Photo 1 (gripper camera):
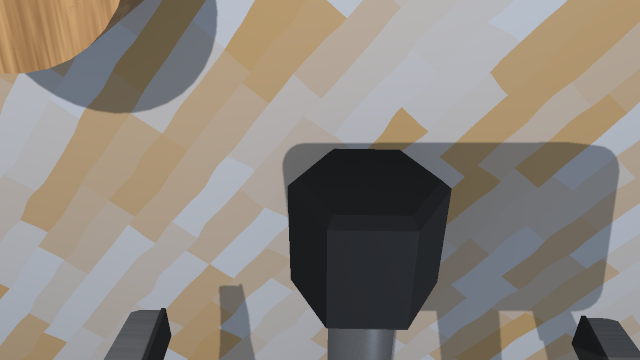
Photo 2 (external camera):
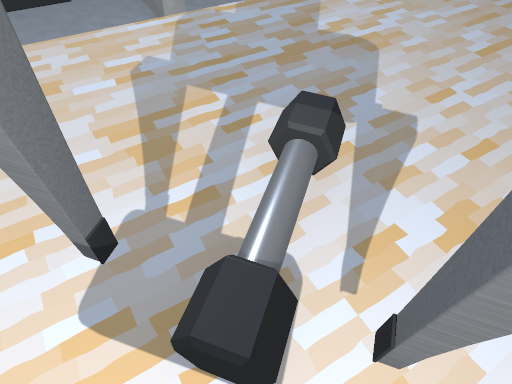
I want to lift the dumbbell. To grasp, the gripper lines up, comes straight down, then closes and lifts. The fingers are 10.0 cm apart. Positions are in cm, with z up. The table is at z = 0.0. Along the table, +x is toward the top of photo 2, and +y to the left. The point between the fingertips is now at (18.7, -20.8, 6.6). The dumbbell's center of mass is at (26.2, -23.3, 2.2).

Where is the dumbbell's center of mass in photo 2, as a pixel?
(280, 206)
